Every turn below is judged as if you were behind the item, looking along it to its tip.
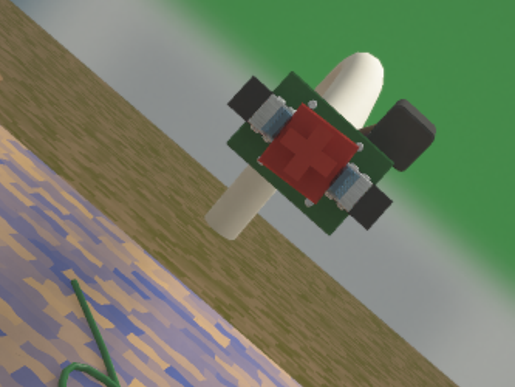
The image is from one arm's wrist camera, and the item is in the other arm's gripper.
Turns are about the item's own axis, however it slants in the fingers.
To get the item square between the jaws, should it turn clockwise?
No
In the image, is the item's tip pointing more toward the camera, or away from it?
Toward
